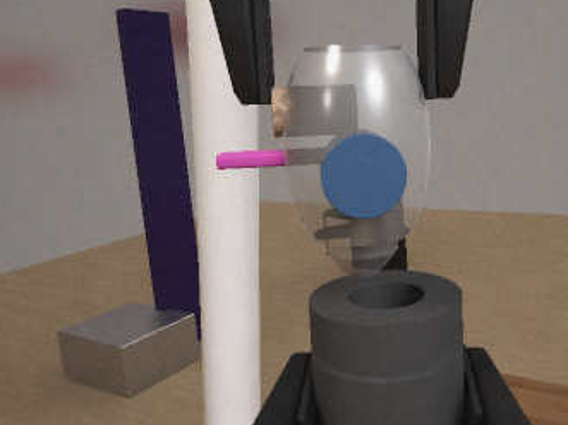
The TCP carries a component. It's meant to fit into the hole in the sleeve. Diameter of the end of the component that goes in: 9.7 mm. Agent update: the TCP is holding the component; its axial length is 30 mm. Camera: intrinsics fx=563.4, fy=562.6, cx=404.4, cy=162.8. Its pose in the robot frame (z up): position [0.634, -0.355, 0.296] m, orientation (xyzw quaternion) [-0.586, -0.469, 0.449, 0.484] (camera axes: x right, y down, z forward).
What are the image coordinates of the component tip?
[362, 271]
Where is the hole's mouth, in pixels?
[385, 294]
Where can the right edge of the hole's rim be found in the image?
[423, 292]
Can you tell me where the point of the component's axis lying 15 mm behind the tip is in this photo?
[358, 162]
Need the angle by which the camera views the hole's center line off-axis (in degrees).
70
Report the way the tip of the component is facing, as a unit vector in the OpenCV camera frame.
[0.03, 0.99, 0.13]
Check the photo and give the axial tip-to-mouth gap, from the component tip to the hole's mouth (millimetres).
4.9
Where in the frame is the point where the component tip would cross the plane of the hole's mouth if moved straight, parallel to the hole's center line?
[364, 306]
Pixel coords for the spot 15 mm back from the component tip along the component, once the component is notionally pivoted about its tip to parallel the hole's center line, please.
[358, 162]
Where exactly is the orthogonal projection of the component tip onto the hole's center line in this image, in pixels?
[384, 261]
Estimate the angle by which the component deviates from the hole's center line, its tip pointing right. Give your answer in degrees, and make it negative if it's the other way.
0
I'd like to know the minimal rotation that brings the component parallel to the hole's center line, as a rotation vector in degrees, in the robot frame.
[0, 0, 0]
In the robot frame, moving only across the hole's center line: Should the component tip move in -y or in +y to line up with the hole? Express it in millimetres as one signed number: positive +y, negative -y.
+3.5
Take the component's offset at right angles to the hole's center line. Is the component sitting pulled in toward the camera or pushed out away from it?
Pulled in toward the camera, 4.4 mm.
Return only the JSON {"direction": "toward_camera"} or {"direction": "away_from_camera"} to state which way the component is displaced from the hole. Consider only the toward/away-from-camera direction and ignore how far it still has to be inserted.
{"direction": "toward_camera"}
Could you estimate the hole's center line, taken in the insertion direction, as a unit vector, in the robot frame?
[0.00, -0.04, -1.00]
